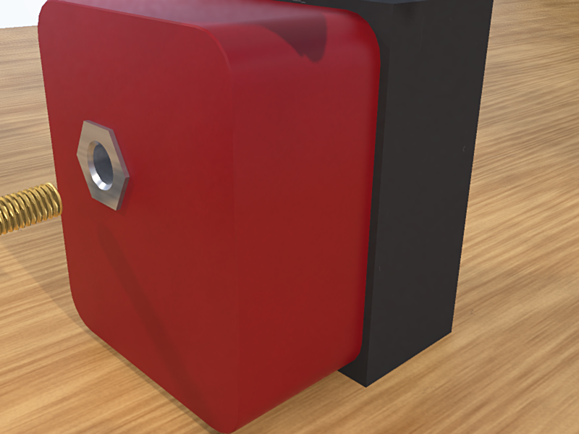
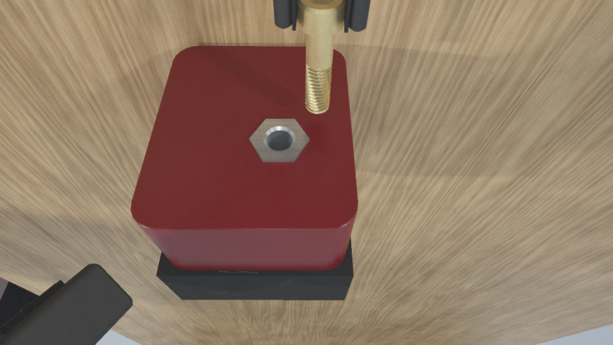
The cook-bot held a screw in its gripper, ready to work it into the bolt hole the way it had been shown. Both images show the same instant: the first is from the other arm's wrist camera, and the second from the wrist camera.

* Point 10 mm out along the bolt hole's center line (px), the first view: (54, 176)

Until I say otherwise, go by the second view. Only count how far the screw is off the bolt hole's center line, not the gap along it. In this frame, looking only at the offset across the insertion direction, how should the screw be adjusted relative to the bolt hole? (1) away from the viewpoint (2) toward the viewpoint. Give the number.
2

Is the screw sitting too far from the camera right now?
Yes
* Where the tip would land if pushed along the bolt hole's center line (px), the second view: (316, 116)
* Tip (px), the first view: (54, 198)

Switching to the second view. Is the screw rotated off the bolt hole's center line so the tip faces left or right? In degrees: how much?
0°
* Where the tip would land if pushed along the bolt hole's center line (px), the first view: (75, 193)

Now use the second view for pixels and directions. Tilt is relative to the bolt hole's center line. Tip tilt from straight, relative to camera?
3° toward the camera.
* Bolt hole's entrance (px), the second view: (279, 138)
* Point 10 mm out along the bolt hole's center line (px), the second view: (277, 118)
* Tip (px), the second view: (317, 106)
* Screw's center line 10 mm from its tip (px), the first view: (10, 212)
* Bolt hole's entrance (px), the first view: (99, 165)
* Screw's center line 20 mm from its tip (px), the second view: (319, 54)

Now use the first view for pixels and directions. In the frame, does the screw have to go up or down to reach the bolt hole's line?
It has to go up in the frame.

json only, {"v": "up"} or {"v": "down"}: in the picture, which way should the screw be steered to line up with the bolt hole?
{"v": "up"}
